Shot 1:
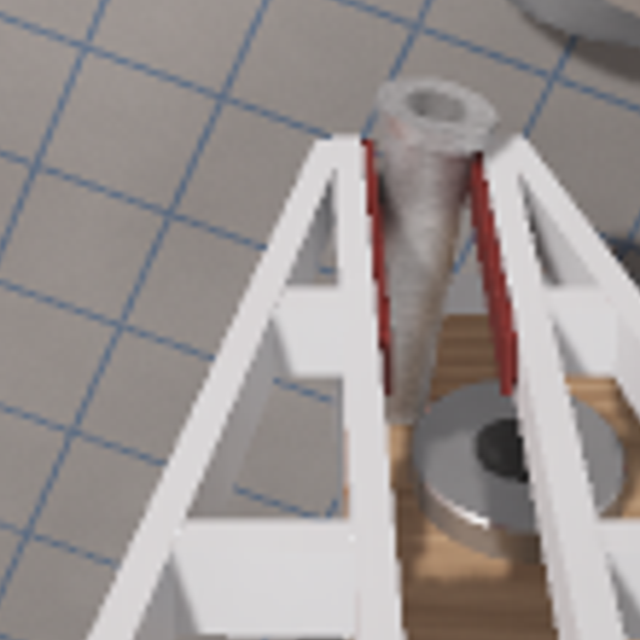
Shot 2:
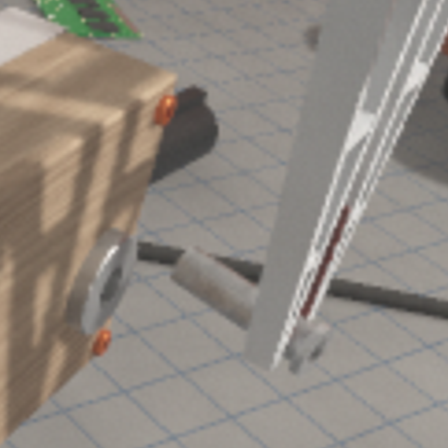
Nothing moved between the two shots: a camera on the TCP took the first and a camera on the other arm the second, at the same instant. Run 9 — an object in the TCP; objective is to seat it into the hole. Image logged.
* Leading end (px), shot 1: (383, 398)
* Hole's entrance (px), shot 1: (518, 449)
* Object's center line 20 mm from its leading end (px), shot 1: (415, 225)
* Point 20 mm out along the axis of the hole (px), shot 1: (521, 290)
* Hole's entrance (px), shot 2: (111, 286)
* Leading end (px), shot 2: (184, 264)
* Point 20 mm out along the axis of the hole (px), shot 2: (198, 327)
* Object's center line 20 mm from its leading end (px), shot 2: (262, 316)
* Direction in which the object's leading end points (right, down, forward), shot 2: [-0.71, -0.57, 0.41]
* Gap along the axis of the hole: 9 mm
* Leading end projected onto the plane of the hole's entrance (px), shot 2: (145, 246)
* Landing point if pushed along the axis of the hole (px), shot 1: (384, 471)
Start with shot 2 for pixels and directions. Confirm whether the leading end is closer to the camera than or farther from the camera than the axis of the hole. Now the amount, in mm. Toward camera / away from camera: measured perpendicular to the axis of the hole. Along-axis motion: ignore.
10 mm farther
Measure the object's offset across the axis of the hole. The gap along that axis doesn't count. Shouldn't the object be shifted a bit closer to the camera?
Yes
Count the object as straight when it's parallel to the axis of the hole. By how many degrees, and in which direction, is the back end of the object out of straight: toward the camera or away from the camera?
6°, toward the camera
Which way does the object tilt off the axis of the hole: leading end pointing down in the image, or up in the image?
Up
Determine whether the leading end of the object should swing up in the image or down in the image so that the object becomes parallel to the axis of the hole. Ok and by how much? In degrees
9° down
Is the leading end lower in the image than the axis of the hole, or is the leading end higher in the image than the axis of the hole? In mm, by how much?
10 mm higher
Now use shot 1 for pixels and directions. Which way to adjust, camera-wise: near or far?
Far.
